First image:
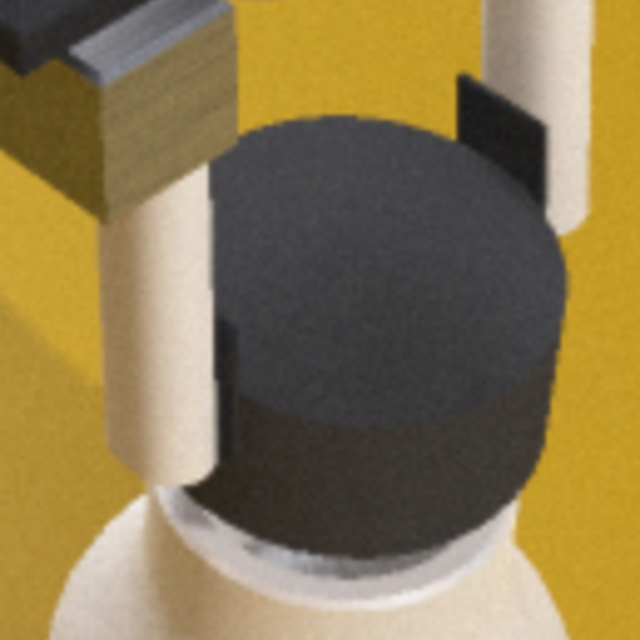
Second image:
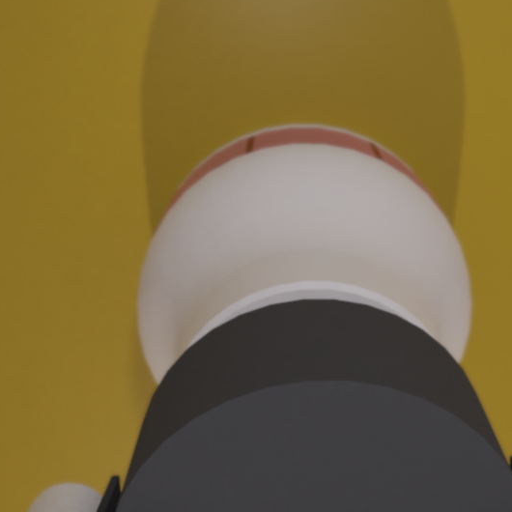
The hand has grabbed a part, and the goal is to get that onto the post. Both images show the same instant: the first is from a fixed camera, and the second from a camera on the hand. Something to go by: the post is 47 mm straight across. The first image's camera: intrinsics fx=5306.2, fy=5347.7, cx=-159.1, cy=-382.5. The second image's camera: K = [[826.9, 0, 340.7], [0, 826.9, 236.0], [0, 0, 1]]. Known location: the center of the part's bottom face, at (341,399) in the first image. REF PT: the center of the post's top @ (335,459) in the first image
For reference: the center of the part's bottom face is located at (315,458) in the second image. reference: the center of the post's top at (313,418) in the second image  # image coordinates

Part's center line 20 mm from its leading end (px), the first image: (354,289)
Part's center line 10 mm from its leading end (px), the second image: (317,500)
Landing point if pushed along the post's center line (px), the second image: (312,418)
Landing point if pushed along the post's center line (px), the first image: (334,460)
